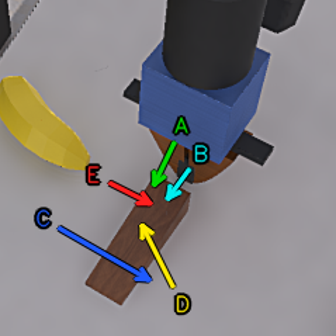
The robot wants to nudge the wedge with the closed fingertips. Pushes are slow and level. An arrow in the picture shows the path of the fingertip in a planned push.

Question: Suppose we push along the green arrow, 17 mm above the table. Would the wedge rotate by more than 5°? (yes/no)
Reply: no
